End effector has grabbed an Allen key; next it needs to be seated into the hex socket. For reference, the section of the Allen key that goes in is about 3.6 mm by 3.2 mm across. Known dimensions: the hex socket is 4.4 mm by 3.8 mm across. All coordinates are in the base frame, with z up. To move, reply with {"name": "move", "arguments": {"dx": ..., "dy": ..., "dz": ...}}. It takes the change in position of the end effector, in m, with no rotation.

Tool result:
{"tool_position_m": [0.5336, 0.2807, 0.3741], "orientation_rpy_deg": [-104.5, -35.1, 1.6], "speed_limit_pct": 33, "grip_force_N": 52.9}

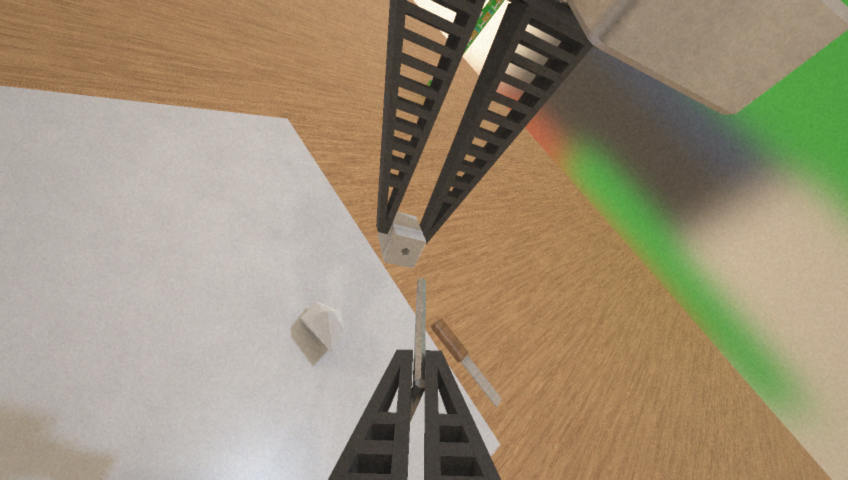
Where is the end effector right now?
[0.5336, 0.2807, 0.3741]

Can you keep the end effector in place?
{"name": "move", "arguments": {"dx": 0.0000, "dy": 0.0000, "dz": 0.0000}}

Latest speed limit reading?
33%
